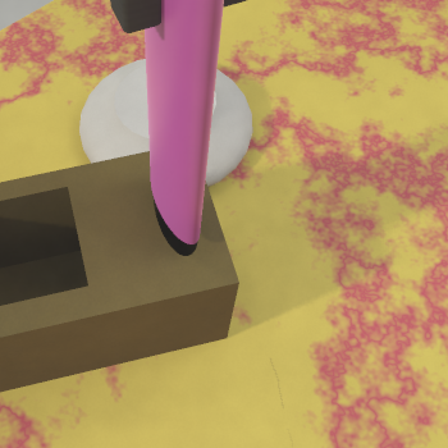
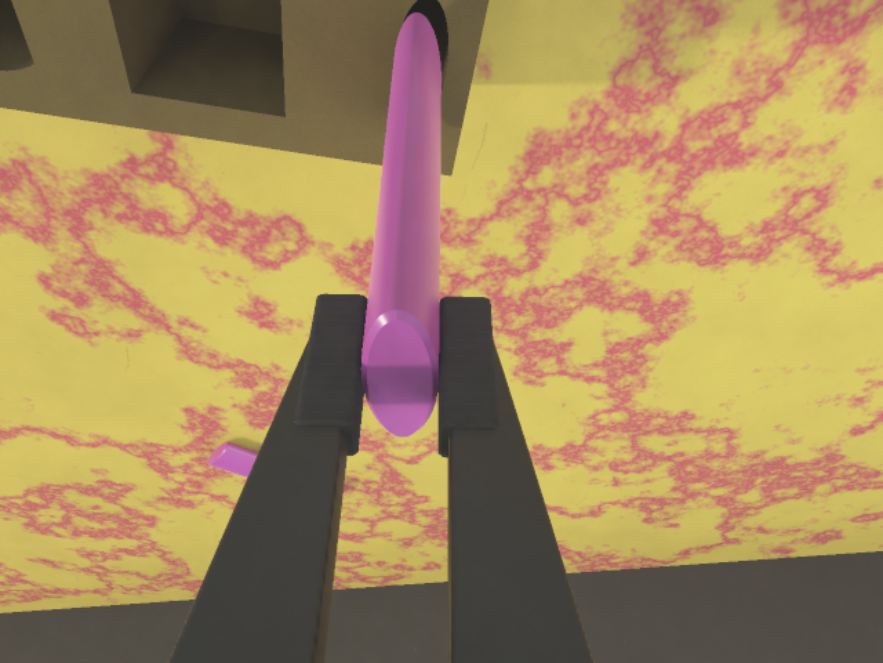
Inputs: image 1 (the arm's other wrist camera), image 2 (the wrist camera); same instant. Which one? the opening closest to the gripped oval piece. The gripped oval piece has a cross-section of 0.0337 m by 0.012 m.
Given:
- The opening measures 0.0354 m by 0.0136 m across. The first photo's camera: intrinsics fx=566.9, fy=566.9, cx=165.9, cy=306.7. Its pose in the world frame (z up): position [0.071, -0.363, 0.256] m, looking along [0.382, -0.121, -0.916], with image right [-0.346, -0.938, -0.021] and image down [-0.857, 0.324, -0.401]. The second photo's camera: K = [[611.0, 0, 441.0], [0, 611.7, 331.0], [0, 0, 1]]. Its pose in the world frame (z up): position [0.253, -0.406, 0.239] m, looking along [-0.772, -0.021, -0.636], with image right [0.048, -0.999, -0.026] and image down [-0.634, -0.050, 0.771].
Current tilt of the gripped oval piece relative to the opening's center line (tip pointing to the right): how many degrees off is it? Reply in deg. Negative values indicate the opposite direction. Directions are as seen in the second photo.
-1
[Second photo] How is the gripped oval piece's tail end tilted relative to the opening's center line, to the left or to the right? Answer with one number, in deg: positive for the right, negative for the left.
1
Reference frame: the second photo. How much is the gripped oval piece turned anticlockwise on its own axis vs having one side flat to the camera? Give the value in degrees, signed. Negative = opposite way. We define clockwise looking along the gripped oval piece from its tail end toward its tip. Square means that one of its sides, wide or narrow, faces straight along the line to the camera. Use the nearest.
3
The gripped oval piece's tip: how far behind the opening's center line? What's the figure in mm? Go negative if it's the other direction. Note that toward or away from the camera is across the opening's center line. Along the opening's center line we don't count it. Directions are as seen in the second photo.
1
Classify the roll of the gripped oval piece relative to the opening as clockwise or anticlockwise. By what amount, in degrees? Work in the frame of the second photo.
Anticlockwise, 8°
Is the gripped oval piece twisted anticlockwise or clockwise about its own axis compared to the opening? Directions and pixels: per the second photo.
Anticlockwise
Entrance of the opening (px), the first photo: (175, 212)
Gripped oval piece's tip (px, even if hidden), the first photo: (174, 205)
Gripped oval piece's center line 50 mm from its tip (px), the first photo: (177, 95)
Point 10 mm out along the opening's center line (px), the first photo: (175, 196)
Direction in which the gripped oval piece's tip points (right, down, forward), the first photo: [0.00, 0.41, 0.91]
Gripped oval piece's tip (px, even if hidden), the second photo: (417, 80)
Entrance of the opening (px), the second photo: (419, 67)
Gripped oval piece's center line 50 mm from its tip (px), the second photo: (410, 208)
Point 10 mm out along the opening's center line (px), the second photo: (417, 88)
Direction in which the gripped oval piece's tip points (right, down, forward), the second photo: [0.00, -0.77, 0.64]
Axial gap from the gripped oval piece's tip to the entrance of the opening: 5 mm
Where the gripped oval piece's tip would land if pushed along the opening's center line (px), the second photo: (418, 69)
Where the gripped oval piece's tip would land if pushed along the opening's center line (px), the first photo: (174, 214)
